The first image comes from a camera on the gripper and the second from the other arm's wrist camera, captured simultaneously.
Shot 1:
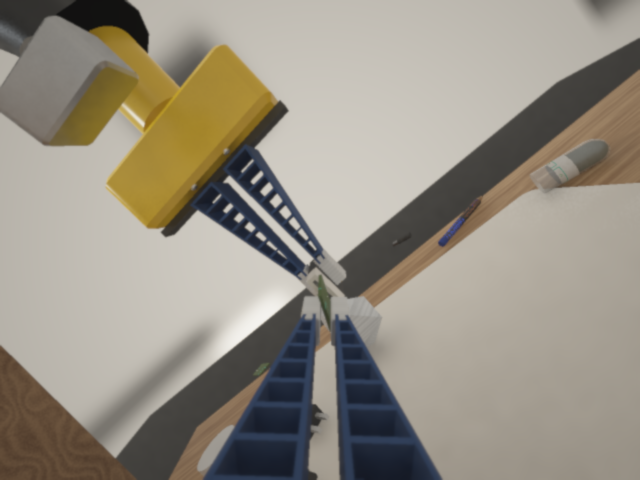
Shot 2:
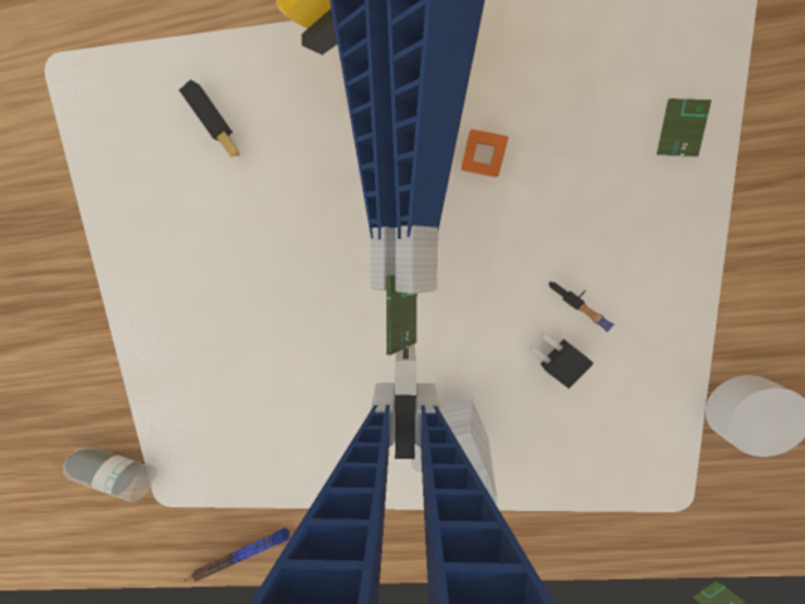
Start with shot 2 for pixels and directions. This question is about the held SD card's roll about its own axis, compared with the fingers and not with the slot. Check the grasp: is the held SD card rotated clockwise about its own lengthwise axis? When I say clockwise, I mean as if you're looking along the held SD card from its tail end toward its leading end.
no

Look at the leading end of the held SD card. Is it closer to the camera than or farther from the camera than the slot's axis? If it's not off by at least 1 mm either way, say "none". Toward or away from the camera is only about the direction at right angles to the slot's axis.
closer

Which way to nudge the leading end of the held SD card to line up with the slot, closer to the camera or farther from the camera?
farther

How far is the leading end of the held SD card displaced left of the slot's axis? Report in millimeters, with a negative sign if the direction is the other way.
1

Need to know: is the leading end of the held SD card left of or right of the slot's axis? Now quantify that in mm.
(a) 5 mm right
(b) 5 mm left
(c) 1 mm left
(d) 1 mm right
c

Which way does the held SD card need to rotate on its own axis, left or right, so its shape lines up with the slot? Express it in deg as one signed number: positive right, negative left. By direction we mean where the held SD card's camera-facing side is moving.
27
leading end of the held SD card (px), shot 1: (325, 290)
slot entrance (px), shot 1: (326, 293)
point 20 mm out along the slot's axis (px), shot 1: (326, 307)
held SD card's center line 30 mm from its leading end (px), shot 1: (325, 312)
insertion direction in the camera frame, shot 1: [0.02, -0.25, 0.97]
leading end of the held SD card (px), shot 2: (402, 348)
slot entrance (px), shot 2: (405, 350)
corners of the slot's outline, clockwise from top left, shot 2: (403, 343), (408, 343), (409, 359), (402, 359)
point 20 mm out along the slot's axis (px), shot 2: (406, 305)
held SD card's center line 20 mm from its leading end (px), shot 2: (402, 302)
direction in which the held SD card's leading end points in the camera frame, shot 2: [0.00, 0.99, 0.13]
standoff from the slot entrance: 2 mm
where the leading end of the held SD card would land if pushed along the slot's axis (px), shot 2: (402, 352)
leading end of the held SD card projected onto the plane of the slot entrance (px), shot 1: (325, 289)
